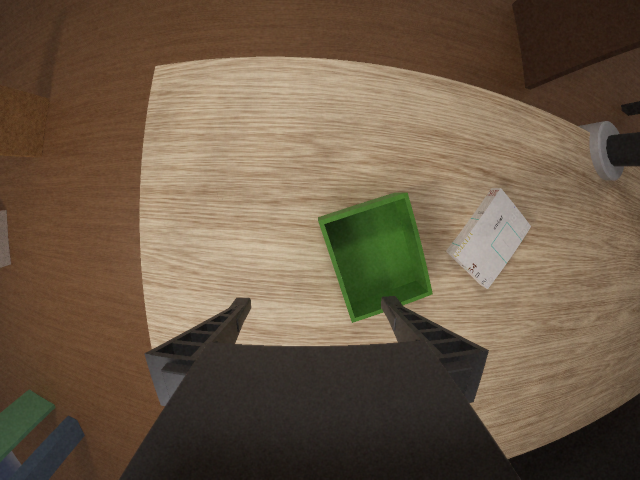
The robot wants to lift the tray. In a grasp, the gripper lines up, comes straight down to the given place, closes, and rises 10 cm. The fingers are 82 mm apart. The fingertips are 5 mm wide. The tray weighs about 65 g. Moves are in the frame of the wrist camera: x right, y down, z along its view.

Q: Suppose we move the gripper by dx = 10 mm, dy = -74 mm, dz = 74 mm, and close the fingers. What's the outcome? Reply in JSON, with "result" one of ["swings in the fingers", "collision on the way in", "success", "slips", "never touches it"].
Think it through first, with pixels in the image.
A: Open fingertips: (282, 200) and (374, 200)
Their height above the table: 24 mm
Way in: a finger hits the tray at (378, 204).
Answer: {"result": "collision on the way in"}

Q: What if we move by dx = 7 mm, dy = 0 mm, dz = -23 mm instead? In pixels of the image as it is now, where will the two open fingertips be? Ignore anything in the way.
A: (253, 312) and (401, 310)

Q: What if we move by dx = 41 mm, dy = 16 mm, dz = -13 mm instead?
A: (315, 335) and (445, 327)

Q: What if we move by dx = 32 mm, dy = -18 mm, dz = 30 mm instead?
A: (304, 270) and (414, 268)

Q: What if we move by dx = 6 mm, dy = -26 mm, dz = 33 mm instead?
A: (268, 258) and (380, 257)
